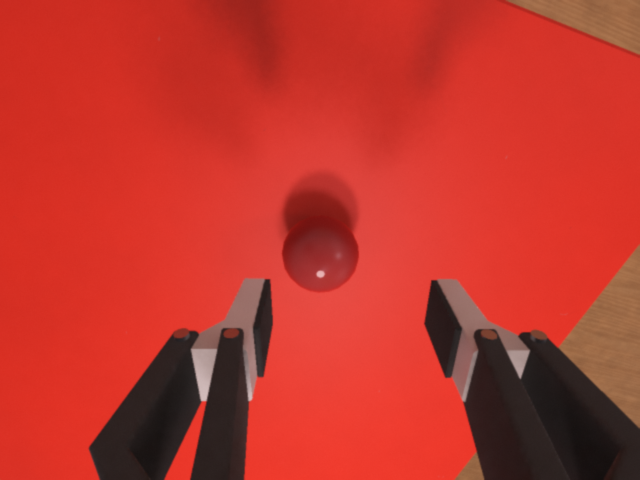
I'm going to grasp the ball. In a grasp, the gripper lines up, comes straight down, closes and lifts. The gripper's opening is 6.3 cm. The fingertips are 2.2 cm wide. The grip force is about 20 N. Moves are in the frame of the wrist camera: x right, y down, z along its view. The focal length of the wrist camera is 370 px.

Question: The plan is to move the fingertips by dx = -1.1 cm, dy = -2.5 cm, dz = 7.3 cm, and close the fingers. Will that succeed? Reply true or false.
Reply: true

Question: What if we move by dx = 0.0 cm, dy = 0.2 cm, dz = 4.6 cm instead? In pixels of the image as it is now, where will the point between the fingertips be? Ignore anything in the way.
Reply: (342, 290)

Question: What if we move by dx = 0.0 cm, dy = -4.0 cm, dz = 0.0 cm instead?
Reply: (349, 202)

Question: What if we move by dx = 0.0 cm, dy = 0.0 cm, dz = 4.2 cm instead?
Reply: (343, 288)

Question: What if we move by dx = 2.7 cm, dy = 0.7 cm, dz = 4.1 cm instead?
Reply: (395, 302)
